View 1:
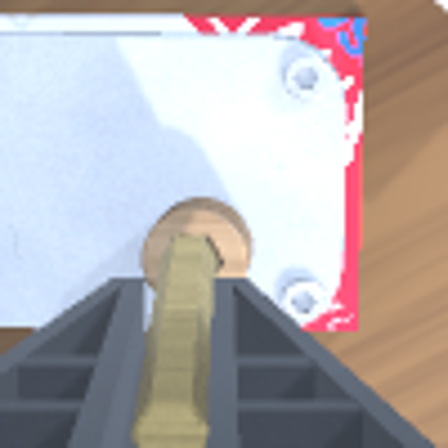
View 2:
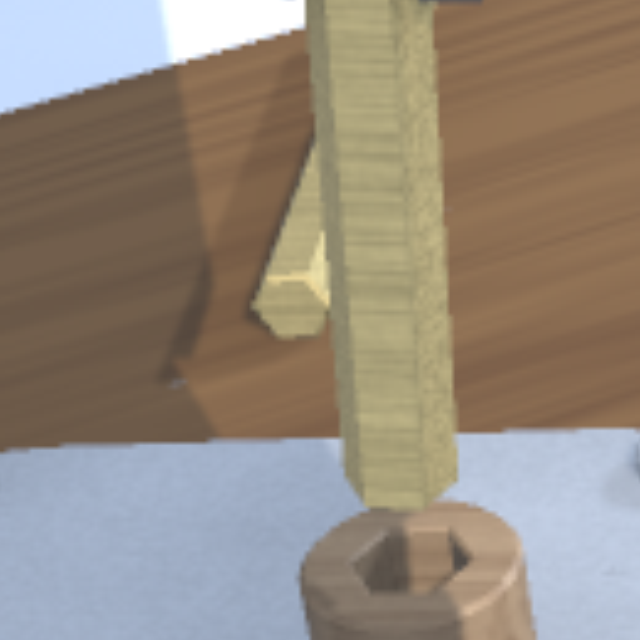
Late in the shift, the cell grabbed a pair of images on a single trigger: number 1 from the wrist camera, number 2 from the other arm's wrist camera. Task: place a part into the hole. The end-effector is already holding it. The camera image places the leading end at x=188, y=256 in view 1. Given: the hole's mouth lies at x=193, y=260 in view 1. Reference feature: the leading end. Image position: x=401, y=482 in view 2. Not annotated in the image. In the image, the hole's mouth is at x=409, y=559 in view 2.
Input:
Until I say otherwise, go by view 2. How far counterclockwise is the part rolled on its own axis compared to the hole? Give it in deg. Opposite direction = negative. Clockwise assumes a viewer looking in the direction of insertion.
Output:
0
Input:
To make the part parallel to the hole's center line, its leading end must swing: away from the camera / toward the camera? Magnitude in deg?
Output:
toward, 5°
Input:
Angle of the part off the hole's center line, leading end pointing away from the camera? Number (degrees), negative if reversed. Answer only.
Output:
5
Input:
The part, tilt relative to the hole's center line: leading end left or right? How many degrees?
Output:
left, 5°
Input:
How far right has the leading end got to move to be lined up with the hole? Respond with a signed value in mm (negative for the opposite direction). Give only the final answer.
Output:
-0.3
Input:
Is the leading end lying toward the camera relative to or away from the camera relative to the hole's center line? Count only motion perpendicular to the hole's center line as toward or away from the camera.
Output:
away
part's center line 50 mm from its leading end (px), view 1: x=175, y=394
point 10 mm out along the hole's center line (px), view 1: x=184, y=276
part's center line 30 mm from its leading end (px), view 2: x=372, y=71
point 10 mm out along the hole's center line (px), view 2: x=387, y=428
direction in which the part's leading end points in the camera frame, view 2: [0.01, 0.75, 0.66]
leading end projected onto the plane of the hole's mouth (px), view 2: x=412, y=545
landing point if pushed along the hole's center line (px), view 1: x=193, y=249
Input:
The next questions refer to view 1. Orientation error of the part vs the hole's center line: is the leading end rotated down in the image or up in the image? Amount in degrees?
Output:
up, 4°
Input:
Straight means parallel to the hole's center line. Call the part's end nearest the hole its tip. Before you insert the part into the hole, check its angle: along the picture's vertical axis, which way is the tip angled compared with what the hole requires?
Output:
Up
